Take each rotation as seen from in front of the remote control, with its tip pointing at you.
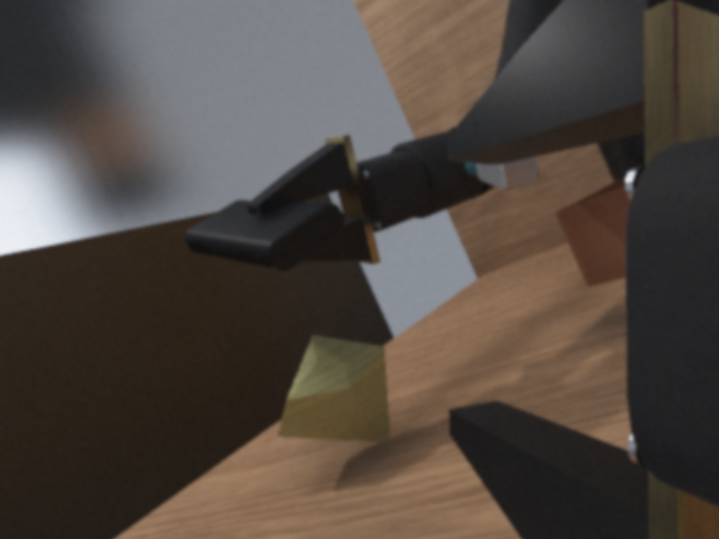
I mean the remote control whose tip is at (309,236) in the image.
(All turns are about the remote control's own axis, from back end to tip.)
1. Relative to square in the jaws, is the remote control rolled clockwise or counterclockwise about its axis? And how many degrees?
counterclockwise, 16 degrees
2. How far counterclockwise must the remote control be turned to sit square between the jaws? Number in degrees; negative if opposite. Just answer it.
-16
